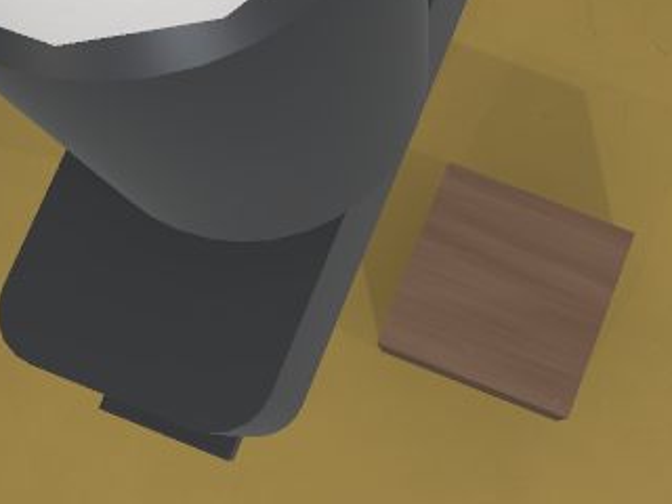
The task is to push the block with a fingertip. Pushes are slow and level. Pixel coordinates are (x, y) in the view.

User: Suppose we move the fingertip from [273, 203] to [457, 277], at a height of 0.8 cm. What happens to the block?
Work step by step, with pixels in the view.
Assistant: In the view, it goes mostly right.
The center of mass is at [504, 294].
The push's line passes through the center of mass.
Pushing right, through the center of mass, slides it with almost no turn.
Answer: It slides along with almost no turn.
